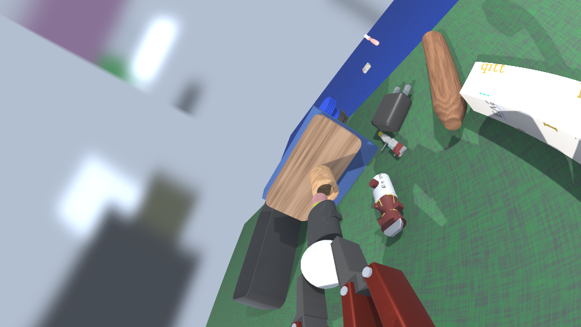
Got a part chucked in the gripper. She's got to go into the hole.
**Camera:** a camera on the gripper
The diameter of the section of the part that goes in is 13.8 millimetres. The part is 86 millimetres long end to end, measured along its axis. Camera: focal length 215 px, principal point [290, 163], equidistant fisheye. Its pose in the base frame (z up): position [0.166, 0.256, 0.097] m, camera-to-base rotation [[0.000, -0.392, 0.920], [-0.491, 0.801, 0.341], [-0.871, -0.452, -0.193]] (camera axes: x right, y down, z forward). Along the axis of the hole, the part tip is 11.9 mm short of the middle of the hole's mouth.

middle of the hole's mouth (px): [325, 191]
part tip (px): [319, 198]
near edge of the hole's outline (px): [324, 184]
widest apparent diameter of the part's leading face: 14 px
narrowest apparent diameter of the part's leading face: 12 px
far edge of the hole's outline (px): [327, 198]
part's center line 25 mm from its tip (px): [321, 216]
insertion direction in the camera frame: [0.00, -0.39, 0.92]
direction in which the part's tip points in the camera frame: [0.05, -0.45, 0.89]
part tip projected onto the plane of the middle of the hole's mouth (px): [318, 192]
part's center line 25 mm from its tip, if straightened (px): [323, 215]
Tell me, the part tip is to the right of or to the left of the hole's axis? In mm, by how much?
6.9 mm left
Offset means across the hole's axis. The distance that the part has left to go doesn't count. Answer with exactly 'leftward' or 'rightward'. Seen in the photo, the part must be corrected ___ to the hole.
rightward
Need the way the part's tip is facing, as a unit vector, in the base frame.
[1.00, -0.08, -0.01]
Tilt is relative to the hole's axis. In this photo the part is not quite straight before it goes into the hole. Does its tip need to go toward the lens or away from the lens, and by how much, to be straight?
Away from the lens, 3°
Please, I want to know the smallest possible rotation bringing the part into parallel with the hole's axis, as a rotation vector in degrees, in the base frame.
[0, 0, 5]
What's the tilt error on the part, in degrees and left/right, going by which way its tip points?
4° right
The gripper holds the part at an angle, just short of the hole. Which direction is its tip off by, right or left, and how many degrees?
Right, 4 degrees
